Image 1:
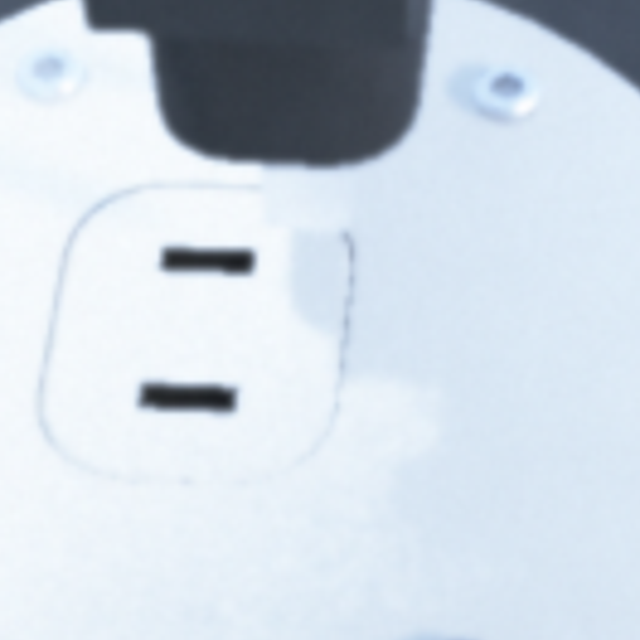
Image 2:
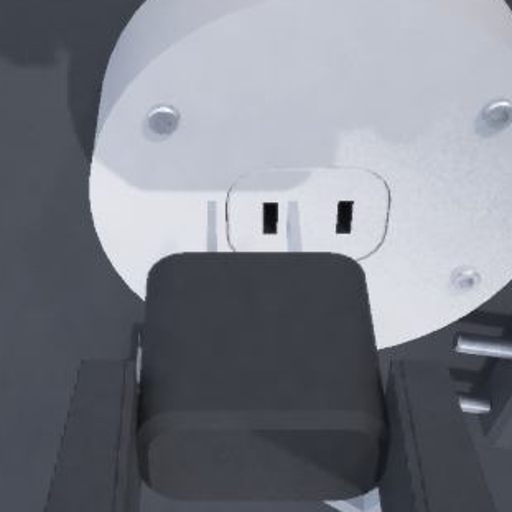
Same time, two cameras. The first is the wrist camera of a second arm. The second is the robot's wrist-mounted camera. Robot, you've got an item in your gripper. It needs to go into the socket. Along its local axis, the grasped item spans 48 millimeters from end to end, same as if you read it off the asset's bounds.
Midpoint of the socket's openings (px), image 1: (197, 327)
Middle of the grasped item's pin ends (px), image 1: (320, 157)
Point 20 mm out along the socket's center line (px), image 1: (174, 159)
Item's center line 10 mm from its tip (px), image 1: (312, 70)
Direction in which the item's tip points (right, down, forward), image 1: [0.01, 0.63, 0.77]
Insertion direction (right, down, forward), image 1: [0.01, 0.63, 0.77]
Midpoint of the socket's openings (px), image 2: (307, 218)
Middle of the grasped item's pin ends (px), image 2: (251, 214)
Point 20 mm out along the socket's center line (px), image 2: (316, 302)
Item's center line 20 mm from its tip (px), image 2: (255, 305)
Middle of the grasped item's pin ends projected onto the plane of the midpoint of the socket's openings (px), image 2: (250, 179)
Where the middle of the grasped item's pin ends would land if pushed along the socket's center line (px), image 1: (326, 229)
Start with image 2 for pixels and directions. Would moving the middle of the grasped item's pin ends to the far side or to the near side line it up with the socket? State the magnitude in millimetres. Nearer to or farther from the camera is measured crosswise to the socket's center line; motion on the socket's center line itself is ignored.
Far side, 9.5 mm
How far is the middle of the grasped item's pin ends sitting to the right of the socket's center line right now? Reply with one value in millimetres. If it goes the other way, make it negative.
-9.1
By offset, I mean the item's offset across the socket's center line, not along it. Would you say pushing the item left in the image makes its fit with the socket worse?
Yes
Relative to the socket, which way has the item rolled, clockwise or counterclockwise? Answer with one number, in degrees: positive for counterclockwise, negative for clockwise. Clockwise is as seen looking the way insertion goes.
-1.2
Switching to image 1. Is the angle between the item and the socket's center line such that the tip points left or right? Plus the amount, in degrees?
0.0°
